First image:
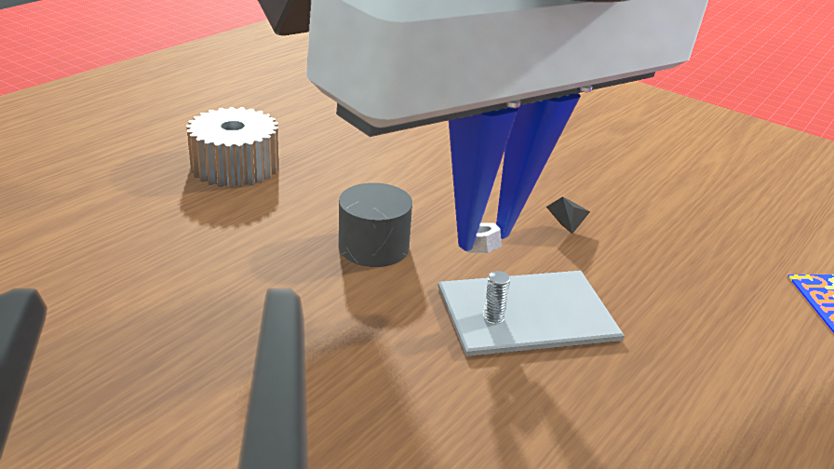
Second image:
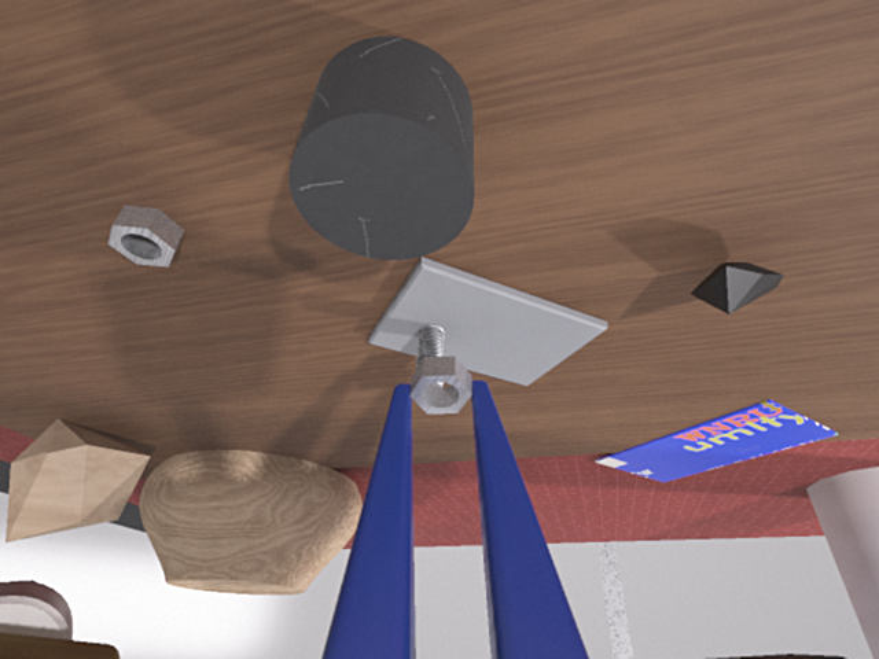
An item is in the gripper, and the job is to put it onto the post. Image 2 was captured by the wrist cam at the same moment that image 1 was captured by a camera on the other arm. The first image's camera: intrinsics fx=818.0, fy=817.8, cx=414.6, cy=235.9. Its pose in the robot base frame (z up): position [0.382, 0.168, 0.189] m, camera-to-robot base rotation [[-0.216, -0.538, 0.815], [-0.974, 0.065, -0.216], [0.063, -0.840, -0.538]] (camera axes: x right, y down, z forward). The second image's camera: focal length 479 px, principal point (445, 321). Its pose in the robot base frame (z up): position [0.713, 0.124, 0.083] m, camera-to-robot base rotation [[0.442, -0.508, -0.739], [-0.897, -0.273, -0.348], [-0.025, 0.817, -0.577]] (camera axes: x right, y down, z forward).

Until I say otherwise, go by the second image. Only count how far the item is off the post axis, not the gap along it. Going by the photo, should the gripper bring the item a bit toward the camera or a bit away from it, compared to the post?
A bit away from the camera, 13.9 mm.
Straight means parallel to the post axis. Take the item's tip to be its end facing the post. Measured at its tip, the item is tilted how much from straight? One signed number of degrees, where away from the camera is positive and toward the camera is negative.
+17°
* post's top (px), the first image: (499, 276)
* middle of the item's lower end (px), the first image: (482, 246)
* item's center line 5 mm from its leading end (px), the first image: (480, 234)
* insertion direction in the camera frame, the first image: [-0.06, 0.84, 0.54]
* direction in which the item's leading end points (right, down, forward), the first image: [0.13, 0.94, 0.33]
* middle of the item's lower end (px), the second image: (441, 375)
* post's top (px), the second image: (428, 387)
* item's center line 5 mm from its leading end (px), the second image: (440, 389)
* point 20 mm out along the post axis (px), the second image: (425, 458)
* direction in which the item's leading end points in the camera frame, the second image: [0.03, -0.61, 0.79]
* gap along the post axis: 3.7 mm
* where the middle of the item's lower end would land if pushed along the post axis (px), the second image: (441, 362)
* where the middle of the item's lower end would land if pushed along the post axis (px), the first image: (480, 255)
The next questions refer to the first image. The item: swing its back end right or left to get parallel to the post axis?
right
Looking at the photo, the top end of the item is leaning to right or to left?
left
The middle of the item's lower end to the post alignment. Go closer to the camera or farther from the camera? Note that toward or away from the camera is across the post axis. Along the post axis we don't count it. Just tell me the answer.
closer
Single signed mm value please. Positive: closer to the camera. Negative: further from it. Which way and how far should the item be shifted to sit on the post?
12.0
